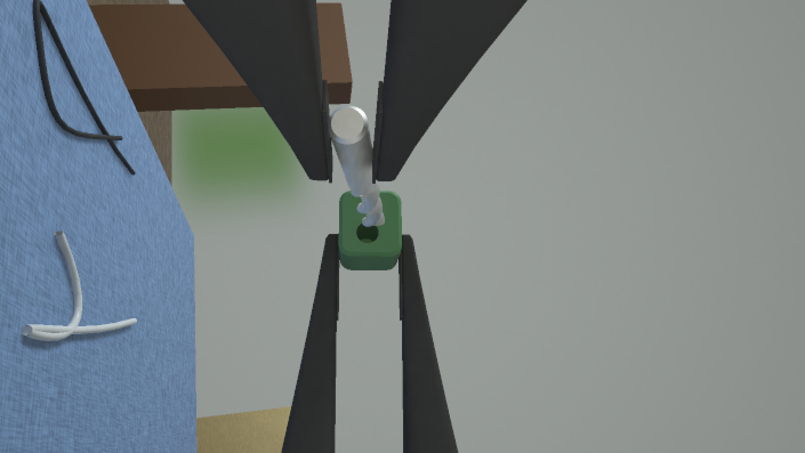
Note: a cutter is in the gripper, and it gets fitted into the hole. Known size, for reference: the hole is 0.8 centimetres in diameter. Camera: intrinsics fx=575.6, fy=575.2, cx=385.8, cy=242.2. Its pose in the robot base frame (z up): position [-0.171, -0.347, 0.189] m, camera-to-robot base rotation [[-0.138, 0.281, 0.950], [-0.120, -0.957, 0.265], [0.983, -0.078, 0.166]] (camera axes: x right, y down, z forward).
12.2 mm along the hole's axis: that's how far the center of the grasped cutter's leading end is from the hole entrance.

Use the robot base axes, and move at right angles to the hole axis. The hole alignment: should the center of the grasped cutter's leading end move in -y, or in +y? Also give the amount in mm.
0 mm

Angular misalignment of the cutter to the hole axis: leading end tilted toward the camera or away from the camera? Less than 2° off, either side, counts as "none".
away

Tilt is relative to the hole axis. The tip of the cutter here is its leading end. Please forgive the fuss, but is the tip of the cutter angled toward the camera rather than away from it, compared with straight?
No

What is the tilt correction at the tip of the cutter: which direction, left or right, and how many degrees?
Left, 5°

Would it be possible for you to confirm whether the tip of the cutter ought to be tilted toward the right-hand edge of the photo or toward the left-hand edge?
It ought to be tilted toward the left-hand edge.

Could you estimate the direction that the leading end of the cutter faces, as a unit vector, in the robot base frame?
[0.98, 0.09, 0.18]

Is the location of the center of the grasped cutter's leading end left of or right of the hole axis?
right

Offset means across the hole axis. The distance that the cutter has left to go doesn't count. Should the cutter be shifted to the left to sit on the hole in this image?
Yes

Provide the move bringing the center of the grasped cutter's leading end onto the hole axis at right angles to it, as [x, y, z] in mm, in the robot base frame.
[0.1, -0.2, -1.7]
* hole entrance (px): (367, 232)
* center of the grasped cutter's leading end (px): (373, 220)
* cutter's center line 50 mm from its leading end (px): (362, 179)
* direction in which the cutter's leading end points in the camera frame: [0.03, 0.17, 0.98]
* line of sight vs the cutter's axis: 13°
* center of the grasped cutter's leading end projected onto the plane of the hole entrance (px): (372, 231)
